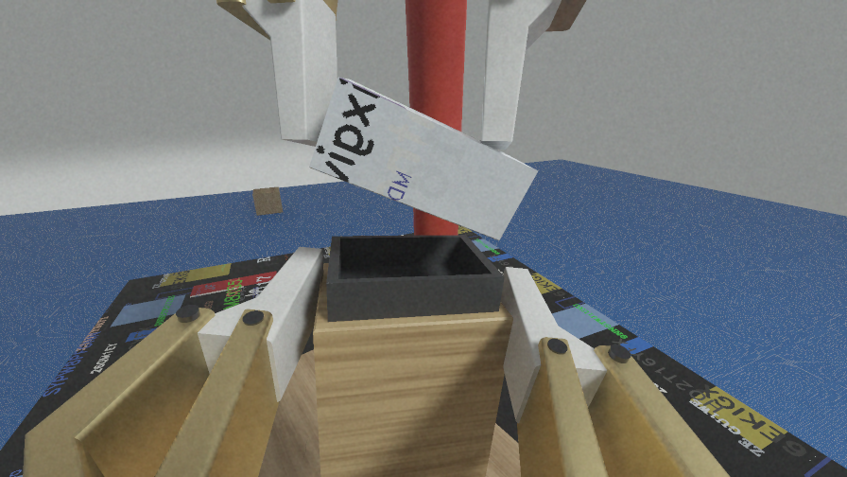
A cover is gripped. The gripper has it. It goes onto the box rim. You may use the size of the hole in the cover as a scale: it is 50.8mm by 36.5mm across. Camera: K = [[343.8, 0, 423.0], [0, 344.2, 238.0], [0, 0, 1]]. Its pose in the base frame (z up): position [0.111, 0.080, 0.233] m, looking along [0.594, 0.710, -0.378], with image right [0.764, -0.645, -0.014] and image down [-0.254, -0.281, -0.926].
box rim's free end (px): (409, 254)
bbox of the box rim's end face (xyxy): [326, 234, 504, 283]
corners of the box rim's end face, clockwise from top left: (331, 236), (466, 234), (504, 276), (326, 283)
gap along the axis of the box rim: 20.8 mm
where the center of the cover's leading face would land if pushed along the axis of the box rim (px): (402, 249)
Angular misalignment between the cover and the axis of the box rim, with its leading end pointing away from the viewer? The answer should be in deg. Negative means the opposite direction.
1.1
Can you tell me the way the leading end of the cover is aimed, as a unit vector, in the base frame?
[-0.33, 0.25, -0.91]
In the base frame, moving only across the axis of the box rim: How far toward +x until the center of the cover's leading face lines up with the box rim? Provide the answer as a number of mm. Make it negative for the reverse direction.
-0.4
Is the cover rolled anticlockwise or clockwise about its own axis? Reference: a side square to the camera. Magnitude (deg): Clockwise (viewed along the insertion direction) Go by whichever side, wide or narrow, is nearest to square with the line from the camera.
10.5° anticlockwise
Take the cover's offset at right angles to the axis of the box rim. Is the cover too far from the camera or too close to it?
Too far from the camera, by 3.6 mm.
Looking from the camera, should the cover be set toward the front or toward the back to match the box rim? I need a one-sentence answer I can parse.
It should be set toward the front.
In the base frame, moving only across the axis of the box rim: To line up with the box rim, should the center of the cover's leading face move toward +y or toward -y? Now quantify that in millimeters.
4.3 mm -y
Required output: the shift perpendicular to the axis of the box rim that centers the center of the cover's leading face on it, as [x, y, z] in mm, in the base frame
[-0.4, -4.3, -0.1]
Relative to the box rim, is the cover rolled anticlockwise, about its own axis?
no
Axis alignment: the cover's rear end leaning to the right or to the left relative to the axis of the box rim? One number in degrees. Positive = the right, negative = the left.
20.3
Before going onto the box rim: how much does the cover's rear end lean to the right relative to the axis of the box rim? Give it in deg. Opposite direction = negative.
20.3
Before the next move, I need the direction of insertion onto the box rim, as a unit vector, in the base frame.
[-0.08, 0.03, -1.00]
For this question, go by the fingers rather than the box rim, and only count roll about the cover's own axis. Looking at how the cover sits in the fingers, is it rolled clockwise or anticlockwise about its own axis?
anticlockwise
